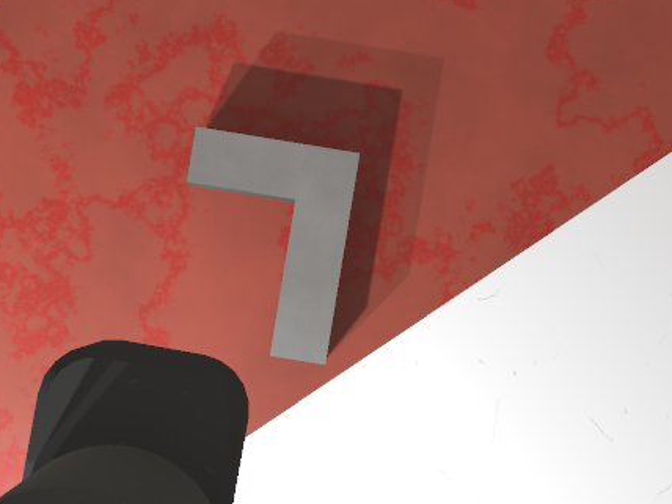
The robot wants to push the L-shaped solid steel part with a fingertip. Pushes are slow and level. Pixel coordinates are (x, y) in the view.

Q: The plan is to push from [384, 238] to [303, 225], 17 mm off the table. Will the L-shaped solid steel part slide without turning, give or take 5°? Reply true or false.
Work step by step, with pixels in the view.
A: In the view, it goes mostly left.
The center of mass is at [292, 224].
The push's line passes through the center of mass.
Pushing left, through the center of mass, slides it with almost no turn.
Answer: true
